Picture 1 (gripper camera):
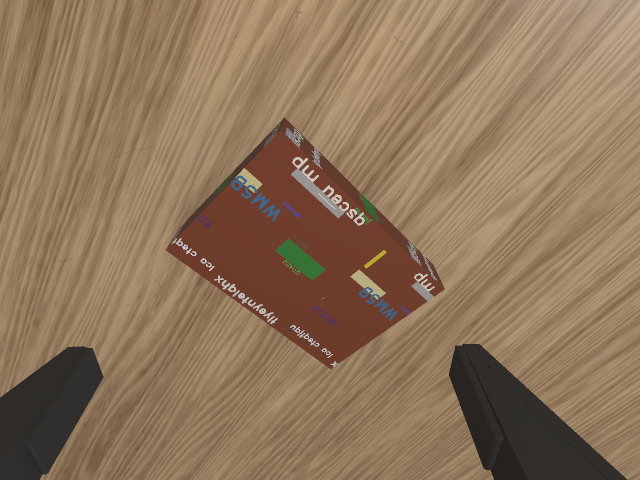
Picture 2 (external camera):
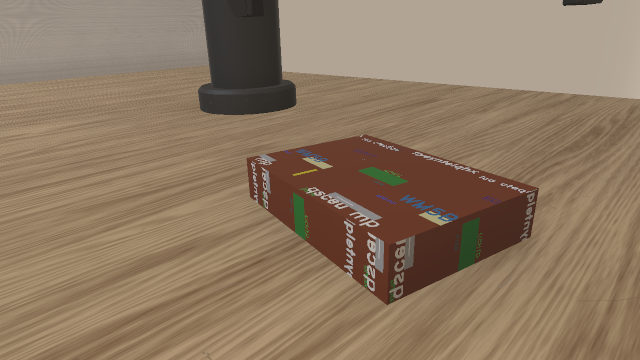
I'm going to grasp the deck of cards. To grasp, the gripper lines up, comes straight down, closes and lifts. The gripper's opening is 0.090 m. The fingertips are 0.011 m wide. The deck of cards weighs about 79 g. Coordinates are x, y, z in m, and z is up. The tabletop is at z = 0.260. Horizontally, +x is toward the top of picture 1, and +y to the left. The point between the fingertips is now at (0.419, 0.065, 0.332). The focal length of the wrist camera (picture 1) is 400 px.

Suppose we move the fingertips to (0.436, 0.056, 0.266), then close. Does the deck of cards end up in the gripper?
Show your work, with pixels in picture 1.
Open fingertips: (191, 195) and (429, 195)
Their height above the table: 0.006 m
Way in: clear.
The fingers overlap it by 0.012 m from their tips.
They meet a corner or a slope.
That's too steep for friction to hold.
Answer: No.

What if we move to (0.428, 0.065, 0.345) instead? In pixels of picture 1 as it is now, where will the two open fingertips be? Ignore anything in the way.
(59, 377) and (475, 374)

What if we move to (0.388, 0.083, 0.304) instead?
(106, 365) and (362, 363)

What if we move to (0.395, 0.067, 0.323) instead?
(127, 396) and (423, 394)

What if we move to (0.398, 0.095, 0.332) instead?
(12, 417) and (334, 414)
